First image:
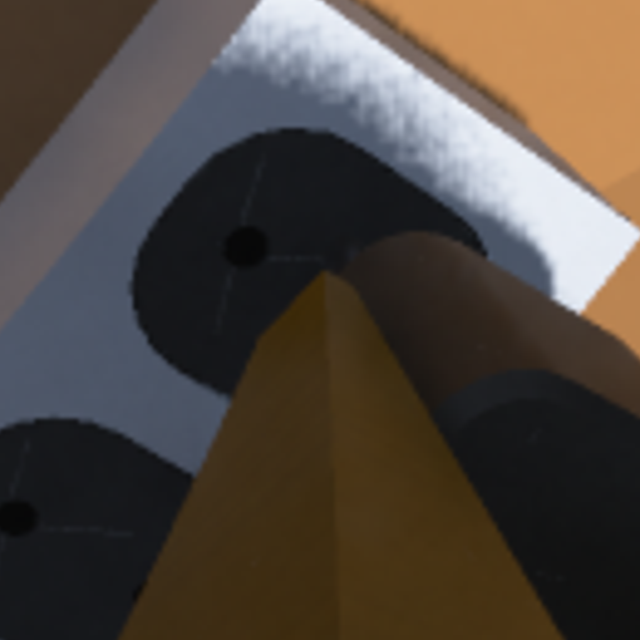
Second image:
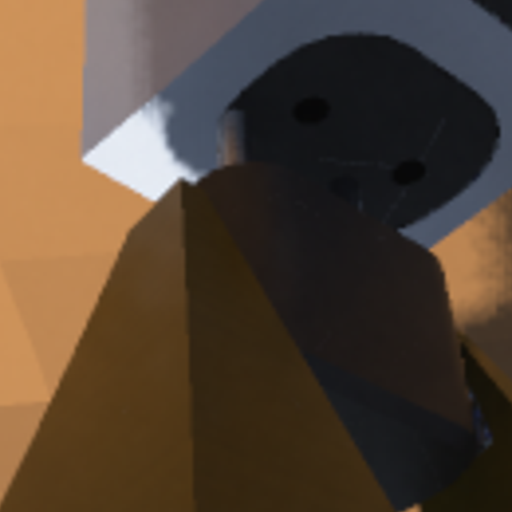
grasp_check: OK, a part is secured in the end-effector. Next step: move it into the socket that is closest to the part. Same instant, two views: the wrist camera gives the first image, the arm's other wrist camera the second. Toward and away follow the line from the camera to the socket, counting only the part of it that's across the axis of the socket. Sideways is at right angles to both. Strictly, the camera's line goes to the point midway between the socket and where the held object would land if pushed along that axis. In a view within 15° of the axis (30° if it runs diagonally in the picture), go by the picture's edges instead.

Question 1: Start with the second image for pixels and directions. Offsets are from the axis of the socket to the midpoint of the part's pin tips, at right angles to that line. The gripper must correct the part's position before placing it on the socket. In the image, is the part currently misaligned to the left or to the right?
To the left
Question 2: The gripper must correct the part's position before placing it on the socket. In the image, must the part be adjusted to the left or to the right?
To the right
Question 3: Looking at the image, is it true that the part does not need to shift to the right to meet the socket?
No
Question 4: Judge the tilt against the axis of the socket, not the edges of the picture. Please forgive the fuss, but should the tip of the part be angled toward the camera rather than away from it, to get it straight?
Yes
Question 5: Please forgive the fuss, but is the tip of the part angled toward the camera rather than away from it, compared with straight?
No
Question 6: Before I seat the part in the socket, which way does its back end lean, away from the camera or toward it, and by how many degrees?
Toward the camera, by 2 degrees.
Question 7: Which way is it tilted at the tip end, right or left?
right
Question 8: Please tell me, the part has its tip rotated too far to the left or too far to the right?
Too far to the right.
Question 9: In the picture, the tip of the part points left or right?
right
